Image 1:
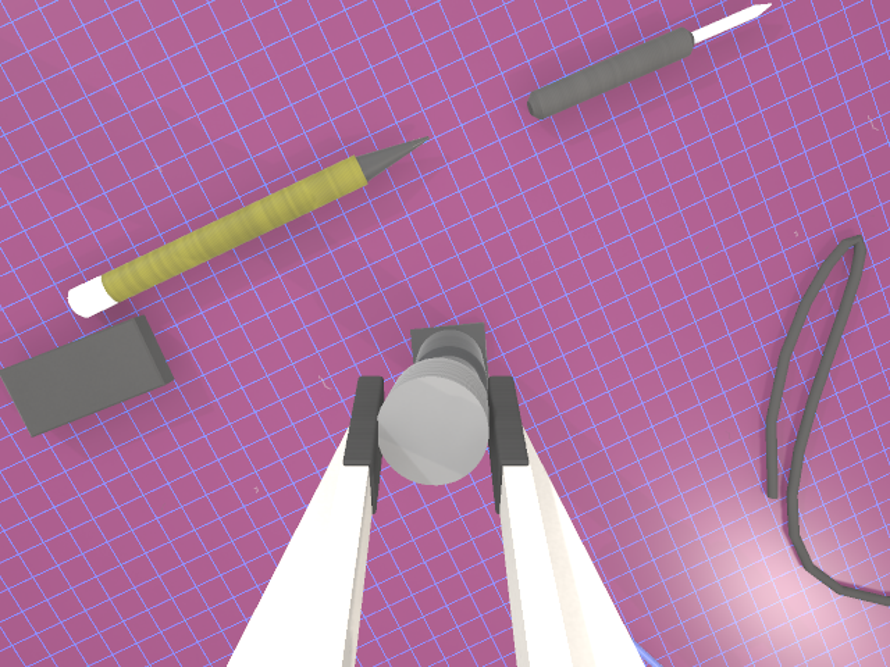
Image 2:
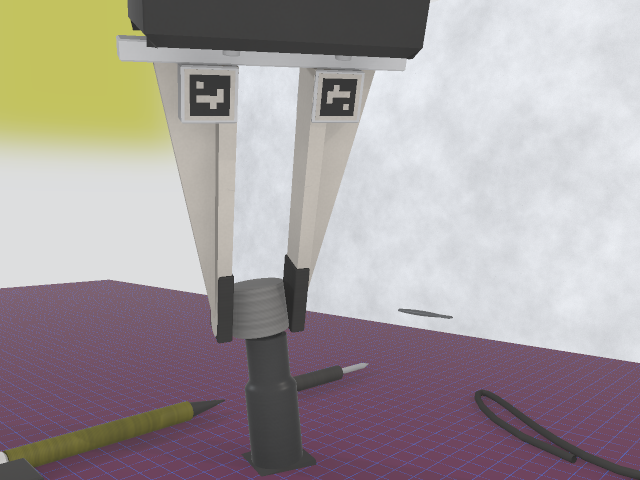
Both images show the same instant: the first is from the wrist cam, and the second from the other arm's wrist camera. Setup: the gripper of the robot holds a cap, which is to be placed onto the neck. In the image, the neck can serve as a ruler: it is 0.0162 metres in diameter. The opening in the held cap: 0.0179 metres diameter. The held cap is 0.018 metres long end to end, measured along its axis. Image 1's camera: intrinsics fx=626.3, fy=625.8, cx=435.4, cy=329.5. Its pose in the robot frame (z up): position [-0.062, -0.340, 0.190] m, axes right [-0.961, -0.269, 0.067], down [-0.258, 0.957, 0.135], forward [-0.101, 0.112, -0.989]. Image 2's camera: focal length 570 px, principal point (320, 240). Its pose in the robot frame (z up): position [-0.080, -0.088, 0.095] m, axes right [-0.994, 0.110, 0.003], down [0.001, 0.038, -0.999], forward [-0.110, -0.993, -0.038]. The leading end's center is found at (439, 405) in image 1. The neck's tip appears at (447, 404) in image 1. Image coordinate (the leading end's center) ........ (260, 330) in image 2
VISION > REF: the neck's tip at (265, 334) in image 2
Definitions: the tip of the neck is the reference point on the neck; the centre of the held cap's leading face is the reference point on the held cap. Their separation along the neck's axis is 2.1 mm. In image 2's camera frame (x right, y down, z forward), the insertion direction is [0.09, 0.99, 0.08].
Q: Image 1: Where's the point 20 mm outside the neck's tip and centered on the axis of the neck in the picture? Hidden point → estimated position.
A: (446, 430)

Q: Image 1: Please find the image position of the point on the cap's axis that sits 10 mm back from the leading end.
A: (435, 419)

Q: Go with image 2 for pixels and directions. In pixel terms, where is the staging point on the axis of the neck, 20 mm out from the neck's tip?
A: (260, 283)

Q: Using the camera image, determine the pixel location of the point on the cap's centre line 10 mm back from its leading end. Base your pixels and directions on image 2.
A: (256, 304)

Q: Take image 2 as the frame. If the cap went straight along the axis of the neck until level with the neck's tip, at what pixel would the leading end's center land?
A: (260, 335)

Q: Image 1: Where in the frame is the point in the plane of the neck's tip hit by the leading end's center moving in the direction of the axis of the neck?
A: (439, 403)

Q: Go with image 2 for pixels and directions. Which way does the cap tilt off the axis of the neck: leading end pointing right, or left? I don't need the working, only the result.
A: right

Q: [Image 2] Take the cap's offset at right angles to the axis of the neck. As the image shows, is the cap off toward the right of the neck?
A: No

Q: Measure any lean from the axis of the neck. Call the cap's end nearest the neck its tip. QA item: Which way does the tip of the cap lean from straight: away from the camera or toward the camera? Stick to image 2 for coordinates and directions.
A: The tip leans 2° away from the camera.

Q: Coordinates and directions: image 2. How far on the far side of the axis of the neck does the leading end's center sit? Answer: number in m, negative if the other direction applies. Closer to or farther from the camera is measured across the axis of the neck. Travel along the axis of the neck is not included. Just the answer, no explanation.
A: -0.0004

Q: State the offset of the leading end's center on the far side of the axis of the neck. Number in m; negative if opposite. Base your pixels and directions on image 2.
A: -0.0004
